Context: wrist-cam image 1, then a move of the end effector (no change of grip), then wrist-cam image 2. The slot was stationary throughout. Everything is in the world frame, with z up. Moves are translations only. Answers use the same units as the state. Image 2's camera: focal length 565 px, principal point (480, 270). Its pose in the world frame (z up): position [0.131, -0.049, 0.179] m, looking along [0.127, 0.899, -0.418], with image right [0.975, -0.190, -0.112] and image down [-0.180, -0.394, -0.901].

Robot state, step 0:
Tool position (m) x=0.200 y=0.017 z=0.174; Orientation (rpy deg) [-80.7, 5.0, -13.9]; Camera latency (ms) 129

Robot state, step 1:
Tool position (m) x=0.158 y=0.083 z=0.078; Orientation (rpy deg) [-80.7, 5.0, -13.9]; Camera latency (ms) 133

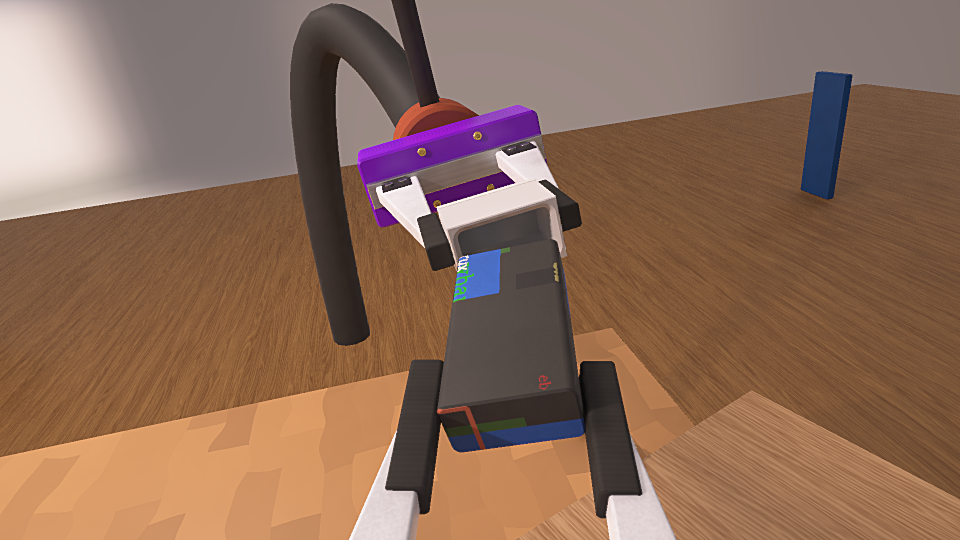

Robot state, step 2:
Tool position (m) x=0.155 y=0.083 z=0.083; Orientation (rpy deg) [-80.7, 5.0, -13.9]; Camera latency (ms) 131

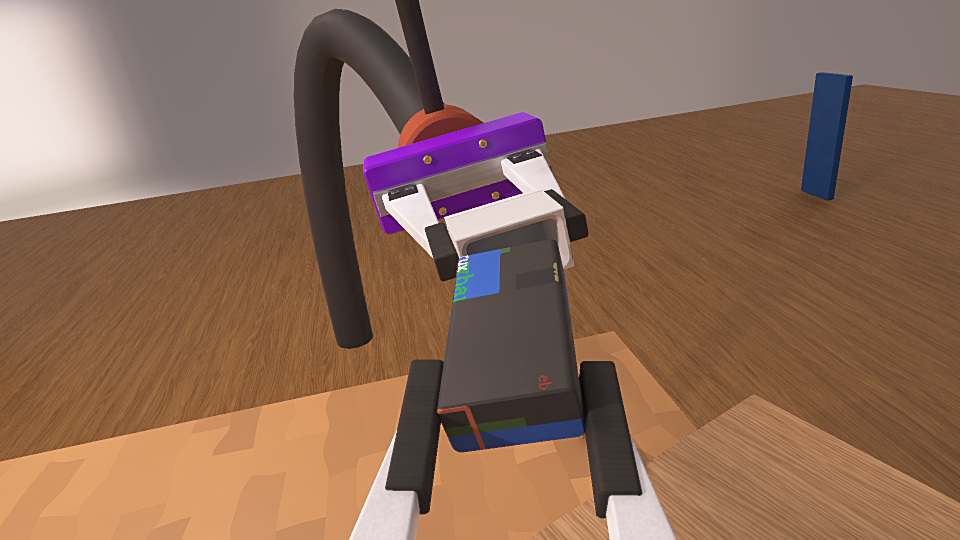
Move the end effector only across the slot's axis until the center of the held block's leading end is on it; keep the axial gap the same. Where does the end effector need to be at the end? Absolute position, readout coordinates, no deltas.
x=0.161 y=0.083 z=0.082
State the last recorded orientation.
[-80.7, 5.0, -13.9]
